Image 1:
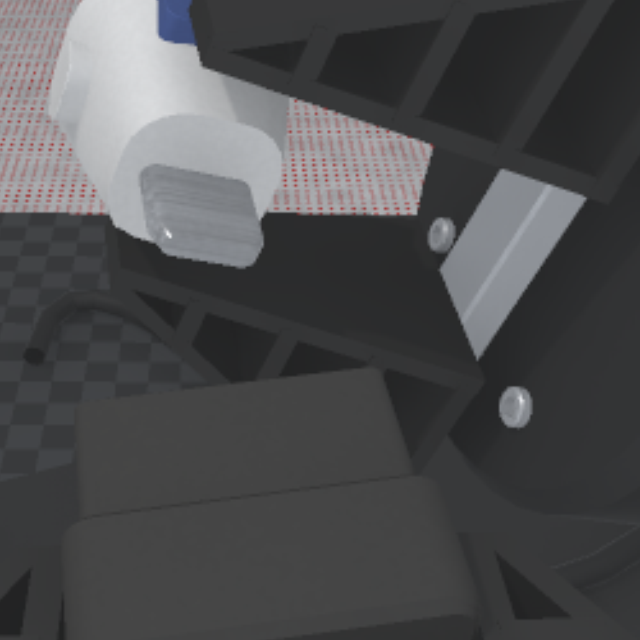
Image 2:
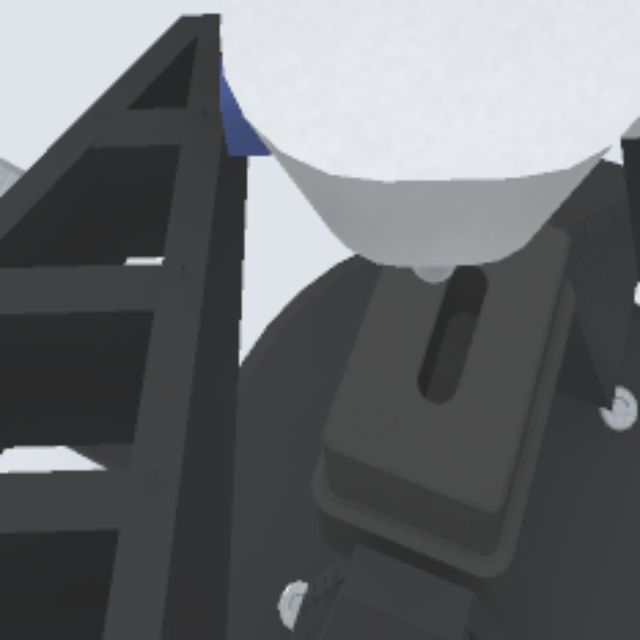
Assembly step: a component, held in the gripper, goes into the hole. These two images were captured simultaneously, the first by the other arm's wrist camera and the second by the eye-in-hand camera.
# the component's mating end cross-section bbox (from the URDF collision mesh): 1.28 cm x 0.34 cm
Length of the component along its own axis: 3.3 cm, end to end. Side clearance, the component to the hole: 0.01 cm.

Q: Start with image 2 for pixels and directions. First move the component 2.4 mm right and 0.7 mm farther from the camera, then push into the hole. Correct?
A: No. Twist the component 21° clockwise, as seen from its tail end. Then make that move, and guide it straight in.
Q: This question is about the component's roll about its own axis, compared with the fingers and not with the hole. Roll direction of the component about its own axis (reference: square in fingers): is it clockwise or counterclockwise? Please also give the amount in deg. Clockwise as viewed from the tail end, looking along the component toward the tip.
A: 0°
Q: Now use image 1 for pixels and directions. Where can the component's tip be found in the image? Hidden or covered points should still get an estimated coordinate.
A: (209, 251)
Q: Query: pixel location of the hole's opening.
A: (230, 445)
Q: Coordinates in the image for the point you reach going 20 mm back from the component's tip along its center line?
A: (185, 136)
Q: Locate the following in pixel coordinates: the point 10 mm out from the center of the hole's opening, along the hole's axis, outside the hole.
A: (214, 362)
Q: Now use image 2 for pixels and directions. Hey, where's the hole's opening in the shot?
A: (453, 330)
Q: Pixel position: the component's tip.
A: (430, 217)
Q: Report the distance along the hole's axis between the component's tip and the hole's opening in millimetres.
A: 23.2 mm
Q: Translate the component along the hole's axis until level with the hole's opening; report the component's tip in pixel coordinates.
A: (427, 336)
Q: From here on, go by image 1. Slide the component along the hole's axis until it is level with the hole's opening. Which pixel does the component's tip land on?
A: (245, 427)
